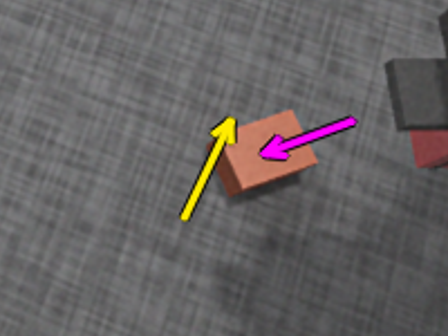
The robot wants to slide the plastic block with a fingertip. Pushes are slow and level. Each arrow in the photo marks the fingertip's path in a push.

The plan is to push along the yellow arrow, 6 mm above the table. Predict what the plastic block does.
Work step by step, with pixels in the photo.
The push goes from [184, 217] to [230, 121].
In the photo, it goes mostly up.
The center of mass is at [259, 153]. Projected to the push's height, it's at [256, 156].
The push's line passes left of the center of mass.
Pushing up, left of the center of mass, turns it clockwise.
Answer: It slides, and turns clockwise by about 40° (seen from above).
